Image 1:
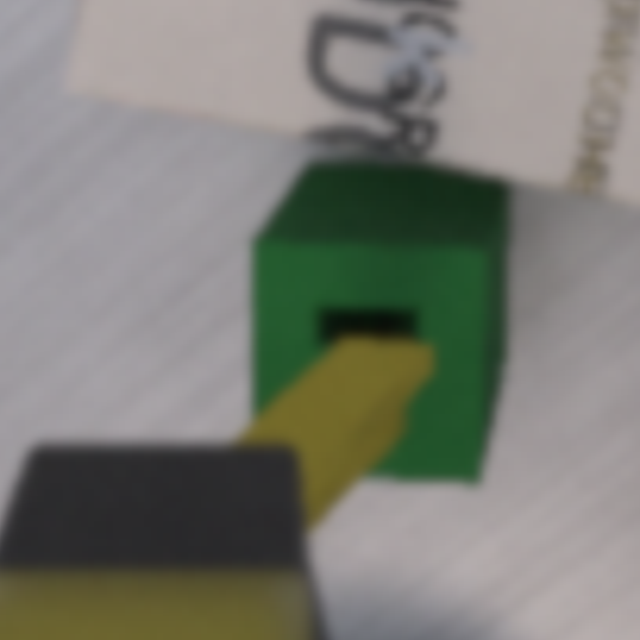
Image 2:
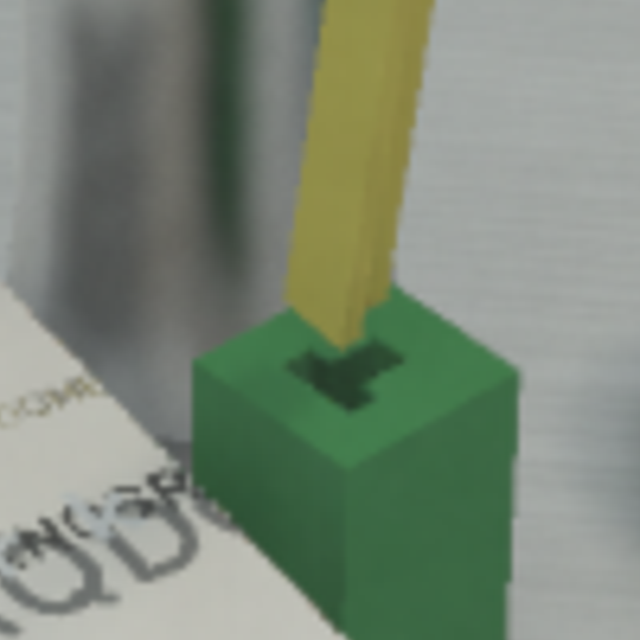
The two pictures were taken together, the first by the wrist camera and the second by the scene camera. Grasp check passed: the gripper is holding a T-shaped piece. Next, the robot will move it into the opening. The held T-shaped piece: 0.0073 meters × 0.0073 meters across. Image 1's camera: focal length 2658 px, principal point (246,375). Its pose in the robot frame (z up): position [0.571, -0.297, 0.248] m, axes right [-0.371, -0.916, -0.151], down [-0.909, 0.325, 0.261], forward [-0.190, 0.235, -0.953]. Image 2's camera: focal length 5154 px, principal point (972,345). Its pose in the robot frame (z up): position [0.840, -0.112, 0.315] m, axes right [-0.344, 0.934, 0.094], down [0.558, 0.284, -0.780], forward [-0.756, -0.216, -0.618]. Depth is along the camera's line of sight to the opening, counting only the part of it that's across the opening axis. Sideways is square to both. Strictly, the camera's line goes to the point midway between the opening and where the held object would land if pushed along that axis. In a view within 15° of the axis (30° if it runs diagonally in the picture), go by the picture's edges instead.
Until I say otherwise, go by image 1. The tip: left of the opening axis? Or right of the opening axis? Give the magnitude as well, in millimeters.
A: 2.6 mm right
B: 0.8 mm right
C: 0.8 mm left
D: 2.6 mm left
A
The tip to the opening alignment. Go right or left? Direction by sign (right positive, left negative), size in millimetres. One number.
-2.6
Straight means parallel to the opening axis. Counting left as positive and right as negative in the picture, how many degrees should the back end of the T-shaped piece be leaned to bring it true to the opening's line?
-8°
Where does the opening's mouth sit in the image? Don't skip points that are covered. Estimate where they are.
(365,357)
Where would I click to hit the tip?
(388,385)
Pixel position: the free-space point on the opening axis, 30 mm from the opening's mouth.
(320,463)
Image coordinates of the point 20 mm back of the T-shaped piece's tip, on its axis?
(323,452)
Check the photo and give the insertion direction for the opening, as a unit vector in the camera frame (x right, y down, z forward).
[0.15, -0.26, 0.95]
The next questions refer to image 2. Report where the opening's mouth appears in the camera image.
(353,368)
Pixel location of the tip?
(343,306)
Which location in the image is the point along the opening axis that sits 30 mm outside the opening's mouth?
(360,82)
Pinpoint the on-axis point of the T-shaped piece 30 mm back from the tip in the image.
(383,45)
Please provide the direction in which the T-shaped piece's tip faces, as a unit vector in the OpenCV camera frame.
[-0.19, 0.70, 0.69]
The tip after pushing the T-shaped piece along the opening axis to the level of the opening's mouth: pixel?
(342,350)
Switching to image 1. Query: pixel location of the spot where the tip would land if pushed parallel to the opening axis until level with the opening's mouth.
(394,370)
